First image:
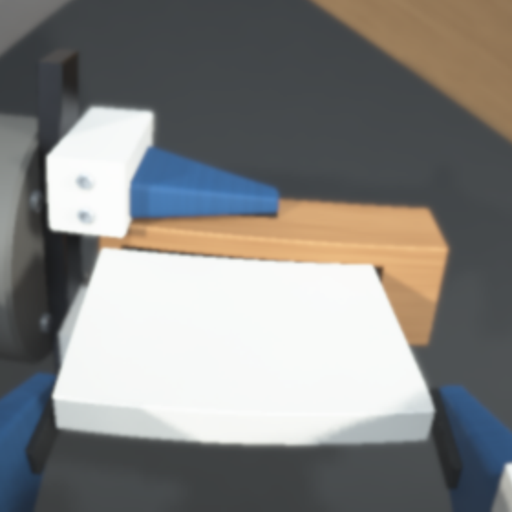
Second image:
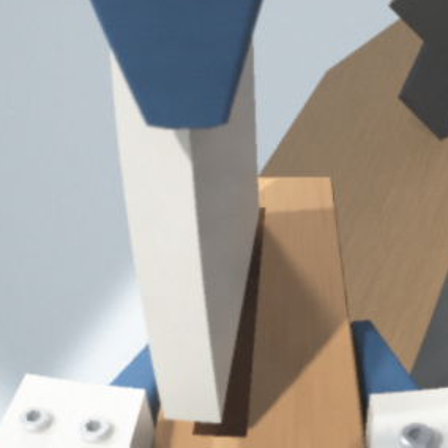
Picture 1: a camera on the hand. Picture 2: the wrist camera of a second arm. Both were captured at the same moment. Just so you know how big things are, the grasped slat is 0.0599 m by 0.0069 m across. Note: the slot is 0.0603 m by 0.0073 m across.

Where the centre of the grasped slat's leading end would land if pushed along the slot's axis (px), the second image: (225, 306)

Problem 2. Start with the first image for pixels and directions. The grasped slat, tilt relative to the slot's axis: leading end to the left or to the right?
Left

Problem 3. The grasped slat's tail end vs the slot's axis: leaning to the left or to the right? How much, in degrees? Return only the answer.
Right, 5°
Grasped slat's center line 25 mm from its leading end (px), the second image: (213, 148)
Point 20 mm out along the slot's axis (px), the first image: (246, 320)
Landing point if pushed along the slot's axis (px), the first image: (238, 264)

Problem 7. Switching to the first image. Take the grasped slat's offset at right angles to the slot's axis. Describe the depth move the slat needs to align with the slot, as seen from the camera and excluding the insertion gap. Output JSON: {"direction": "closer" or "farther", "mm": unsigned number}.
{"direction": "farther", "mm": 2}

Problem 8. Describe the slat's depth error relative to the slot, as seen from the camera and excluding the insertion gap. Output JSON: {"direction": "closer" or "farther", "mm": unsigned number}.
{"direction": "closer", "mm": 2}

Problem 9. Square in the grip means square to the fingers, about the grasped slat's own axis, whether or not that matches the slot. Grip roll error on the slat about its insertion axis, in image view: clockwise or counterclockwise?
clockwise

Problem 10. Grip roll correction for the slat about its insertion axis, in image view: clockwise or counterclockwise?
counterclockwise
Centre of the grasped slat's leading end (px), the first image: (237, 272)
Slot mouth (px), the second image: (237, 296)
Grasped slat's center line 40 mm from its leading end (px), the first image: (244, 389)
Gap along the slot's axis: 4 mm

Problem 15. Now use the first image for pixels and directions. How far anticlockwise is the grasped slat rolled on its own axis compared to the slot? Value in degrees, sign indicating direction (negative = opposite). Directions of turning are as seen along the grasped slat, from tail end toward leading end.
-1

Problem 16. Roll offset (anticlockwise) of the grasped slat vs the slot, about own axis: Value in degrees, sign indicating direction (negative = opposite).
-1

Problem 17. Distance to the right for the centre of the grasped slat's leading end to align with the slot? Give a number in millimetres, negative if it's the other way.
+3

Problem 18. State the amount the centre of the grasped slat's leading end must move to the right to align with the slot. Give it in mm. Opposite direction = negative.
+3
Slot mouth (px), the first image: (250, 271)
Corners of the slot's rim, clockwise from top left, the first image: (120, 244), (384, 266), (379, 293), (121, 271)
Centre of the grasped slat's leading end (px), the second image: (224, 289)

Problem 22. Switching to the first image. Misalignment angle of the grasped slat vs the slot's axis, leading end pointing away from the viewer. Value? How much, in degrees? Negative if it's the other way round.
+1
